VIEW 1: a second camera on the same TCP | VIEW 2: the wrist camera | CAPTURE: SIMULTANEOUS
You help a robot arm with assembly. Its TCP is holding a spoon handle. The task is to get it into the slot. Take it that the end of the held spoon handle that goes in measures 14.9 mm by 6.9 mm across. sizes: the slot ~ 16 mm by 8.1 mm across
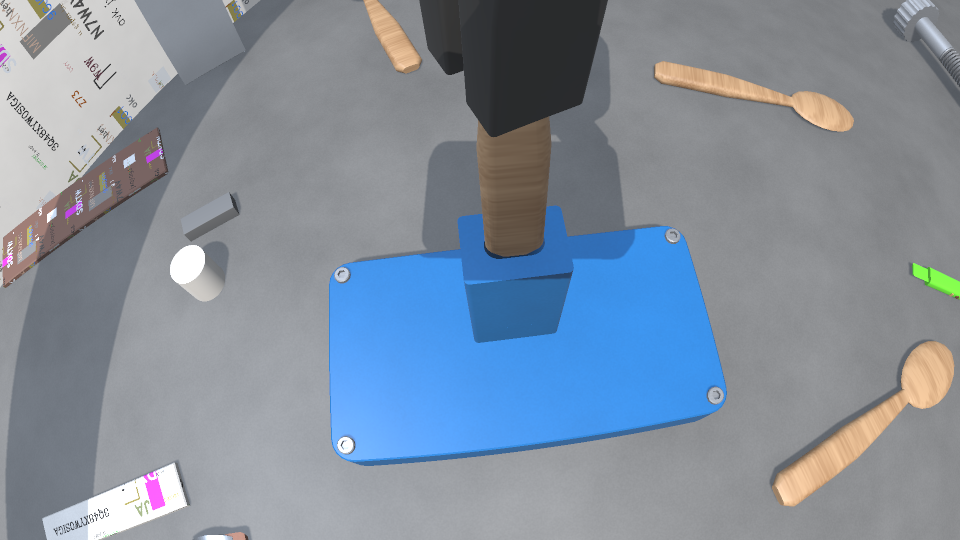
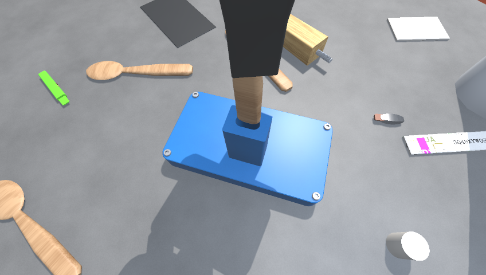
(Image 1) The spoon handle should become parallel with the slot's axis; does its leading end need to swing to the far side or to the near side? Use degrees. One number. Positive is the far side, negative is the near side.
3

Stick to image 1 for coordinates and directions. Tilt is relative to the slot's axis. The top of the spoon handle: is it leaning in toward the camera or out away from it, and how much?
Out away from the camera, 3 degrees

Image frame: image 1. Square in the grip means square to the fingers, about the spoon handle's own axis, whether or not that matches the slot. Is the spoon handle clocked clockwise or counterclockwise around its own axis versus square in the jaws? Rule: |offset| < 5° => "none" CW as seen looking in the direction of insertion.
Clockwise

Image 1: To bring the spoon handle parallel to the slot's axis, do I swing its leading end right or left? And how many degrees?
1° left

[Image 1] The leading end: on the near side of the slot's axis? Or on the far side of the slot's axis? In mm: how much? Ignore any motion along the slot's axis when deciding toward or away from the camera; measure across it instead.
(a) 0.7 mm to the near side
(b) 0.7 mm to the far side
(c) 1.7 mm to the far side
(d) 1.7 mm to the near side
d

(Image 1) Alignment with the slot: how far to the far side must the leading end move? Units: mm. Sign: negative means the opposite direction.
1.7
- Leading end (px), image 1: (514, 248)
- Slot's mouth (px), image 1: (514, 243)
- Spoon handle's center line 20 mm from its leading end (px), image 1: (514, 202)
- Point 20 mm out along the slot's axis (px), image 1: (515, 201)
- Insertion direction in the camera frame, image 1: [0.04, 0.43, 0.90]
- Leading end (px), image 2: (248, 120)
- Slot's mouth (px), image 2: (247, 122)
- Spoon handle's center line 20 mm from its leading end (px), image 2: (248, 103)
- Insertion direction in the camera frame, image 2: [0.03, 0.43, 0.90]
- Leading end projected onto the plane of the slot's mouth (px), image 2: (248, 120)
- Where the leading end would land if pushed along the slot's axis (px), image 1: (514, 249)

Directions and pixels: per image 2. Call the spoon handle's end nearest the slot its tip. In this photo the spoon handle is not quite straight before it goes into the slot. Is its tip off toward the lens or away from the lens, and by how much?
Away from the lens, 3°

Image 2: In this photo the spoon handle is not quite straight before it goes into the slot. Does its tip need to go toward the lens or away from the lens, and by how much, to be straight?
Toward the lens, 3°
